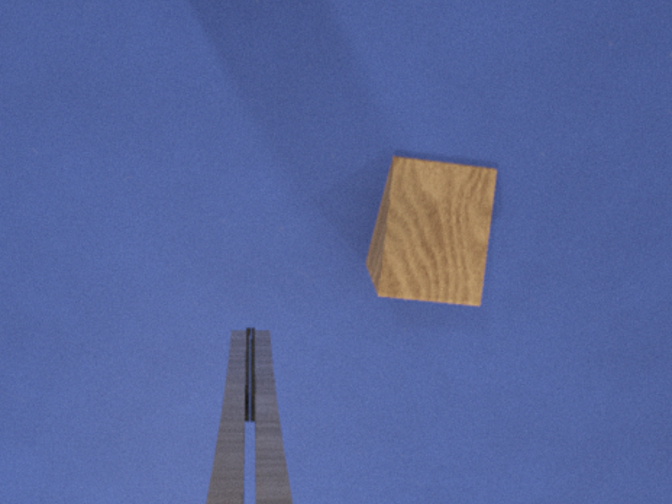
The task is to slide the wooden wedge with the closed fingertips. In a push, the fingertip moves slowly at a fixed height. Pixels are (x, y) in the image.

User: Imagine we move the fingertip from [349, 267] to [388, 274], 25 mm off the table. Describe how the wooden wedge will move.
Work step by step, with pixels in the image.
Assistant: In the image, it goes mostly right.
The center of mass is at [428, 242]. Projected to the push's height, it's at [436, 253].
The push's line passes below the center of mass.
Pushing right, below the center of mass, turns it counterclockwise.
Answer: It slides, and turns counterclockwise by about 10° (seen from above).
